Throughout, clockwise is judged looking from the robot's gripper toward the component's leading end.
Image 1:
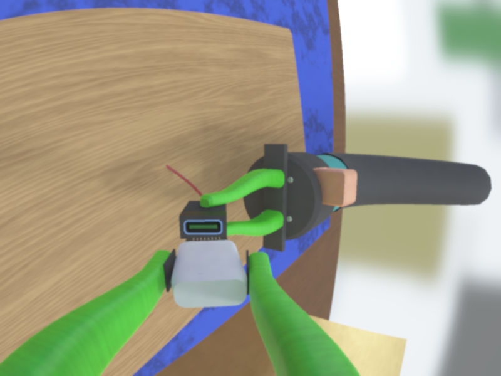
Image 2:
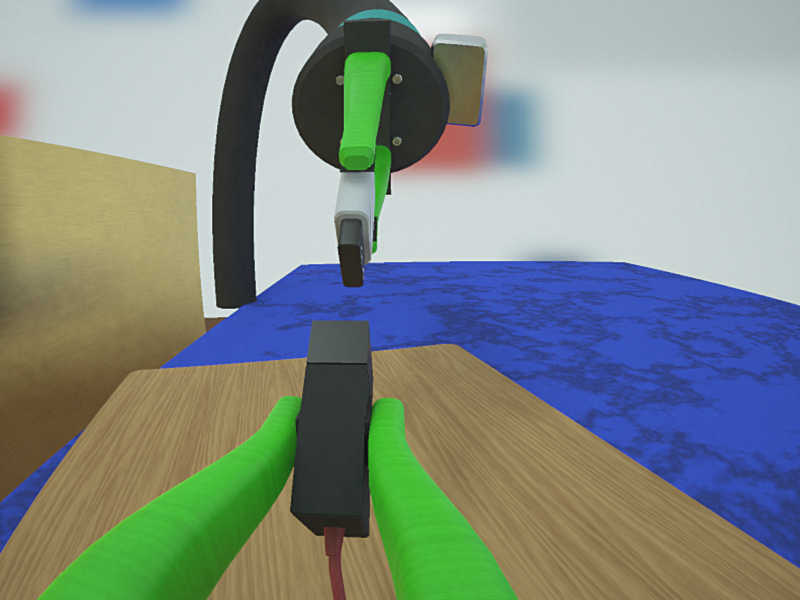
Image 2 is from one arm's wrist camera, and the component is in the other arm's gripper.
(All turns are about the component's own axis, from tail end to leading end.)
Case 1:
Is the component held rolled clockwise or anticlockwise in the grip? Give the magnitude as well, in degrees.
0 degrees
